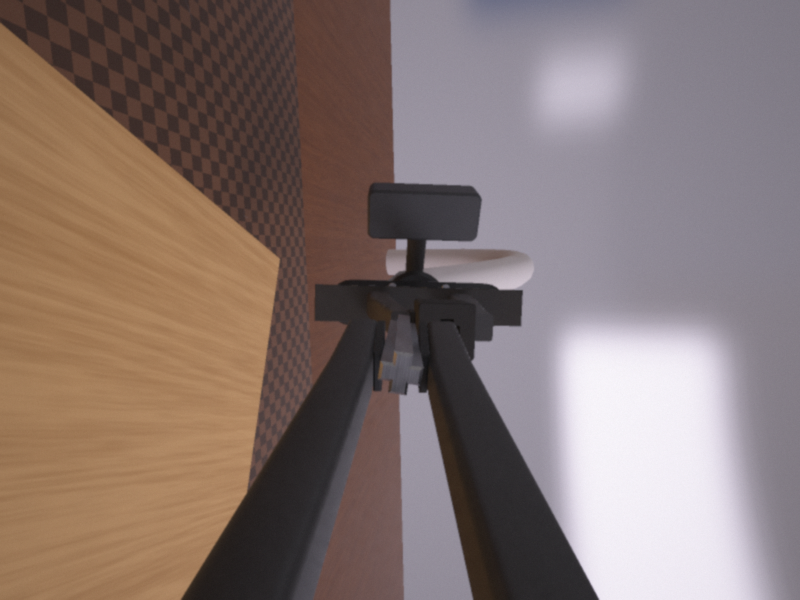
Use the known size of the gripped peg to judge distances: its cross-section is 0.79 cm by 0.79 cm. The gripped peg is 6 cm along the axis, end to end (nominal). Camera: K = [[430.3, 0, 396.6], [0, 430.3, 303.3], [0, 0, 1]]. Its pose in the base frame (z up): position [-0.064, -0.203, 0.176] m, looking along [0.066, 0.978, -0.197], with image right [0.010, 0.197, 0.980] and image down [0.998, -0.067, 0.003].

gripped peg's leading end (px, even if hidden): (402, 326)
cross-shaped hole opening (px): (446, 332)
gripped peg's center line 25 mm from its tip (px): (401, 340)
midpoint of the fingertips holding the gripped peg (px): (401, 338)
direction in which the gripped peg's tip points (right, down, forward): [0.02, -0.09, 1.00]
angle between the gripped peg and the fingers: 19°
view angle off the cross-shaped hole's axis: 11°

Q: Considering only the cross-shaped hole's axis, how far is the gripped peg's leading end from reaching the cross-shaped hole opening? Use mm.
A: Hard to tell from nearly end-on: roughly 5 to 21 mm. A side view would help.
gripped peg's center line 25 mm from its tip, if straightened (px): (405, 338)
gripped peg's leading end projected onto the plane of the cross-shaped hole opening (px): (401, 324)

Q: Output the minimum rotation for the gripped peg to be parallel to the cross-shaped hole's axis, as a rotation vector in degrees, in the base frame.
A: [-2, 0, -1]

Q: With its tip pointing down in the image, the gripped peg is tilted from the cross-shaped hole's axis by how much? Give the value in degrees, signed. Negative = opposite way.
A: -1

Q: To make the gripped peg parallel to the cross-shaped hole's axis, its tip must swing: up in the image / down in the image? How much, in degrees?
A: 1° down

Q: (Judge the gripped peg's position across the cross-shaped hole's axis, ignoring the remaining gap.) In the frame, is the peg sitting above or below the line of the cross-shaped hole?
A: Above

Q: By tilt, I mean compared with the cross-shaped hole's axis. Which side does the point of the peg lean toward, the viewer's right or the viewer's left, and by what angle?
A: The viewer's right, 2°

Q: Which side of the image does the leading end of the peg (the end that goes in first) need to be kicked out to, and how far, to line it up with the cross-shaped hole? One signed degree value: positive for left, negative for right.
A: 2°

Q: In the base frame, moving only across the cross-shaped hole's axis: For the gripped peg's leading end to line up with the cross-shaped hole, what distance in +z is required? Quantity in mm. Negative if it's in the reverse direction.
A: 15.1

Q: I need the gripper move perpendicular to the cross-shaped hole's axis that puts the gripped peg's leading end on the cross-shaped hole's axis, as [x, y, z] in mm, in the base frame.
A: [3.0, 3.4, 15.1]

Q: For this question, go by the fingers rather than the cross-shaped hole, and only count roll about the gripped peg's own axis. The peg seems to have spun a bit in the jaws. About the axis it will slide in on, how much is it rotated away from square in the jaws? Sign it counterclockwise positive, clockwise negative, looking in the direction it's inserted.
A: -7°

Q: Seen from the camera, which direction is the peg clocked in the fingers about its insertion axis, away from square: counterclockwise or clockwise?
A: clockwise

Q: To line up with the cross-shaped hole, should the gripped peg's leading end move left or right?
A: right

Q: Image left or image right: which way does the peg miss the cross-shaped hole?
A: Image left
